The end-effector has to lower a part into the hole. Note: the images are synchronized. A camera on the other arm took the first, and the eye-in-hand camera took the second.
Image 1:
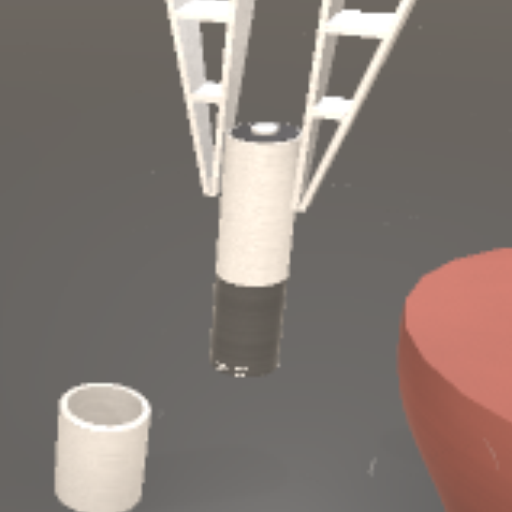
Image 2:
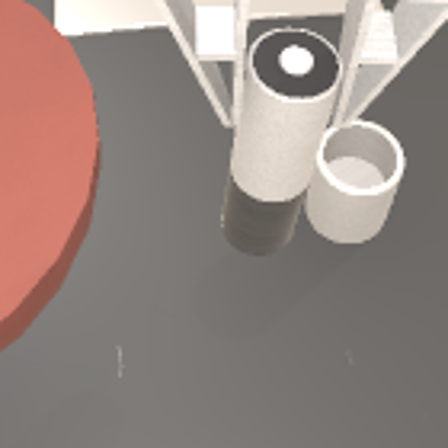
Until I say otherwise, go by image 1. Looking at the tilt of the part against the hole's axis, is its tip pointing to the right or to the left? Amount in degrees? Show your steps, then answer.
Tip at (243, 362)
50 mm back along its center line: (259, 189)
If it were straight, that would be at (271, 191)
The difference has a component of 12.2 px to the left
At about 4.11 px/mm, that's 12.2 / 4.11 = 3.0 mm
Its back end leans asin(3.0 / 50) = 3° that way, so its tip points to the right
Final answer: right, 3 deg

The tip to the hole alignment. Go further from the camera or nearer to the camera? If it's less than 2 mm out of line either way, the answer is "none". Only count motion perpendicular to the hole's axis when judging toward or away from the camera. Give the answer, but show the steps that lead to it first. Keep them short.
Image 1: tip at (243, 362), hole at (104, 405)
Image 2: tip at (257, 223), hole at (360, 156)
Let g be the gap along the axis, d the offset away from image 1's camera, and s the offset to the right in image 1
s ≈ 35.6 mm
In image 1 it looks 15.2 mm out along the axis: 0.85 g + 0.53 d - 0.04 s = 15.2
In image 2 it looks -23.4 mm out along the axis: 0.56 g - 0.69 d - 0.45 s = -23.4
Solving: g = 8.6 mm, d = 17.6 mm
Final answer: nearer

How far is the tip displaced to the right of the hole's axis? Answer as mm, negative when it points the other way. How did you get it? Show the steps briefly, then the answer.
Tip at (243, 362), hole at (104, 405)
Gap along the axis ≈ 8.7 mm
Pushed straight in, it lands at (239, 388)
Its miss has a component of 131.1 px to the right
Scale that way ≈ 3.68 px/mm
Offset = 131.1 / 3.68 = 35.6 mm
Final answer: 35.6
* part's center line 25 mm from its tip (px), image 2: (269, 172)
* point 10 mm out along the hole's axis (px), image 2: (366, 136)
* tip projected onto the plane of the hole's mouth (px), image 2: (255, 239)
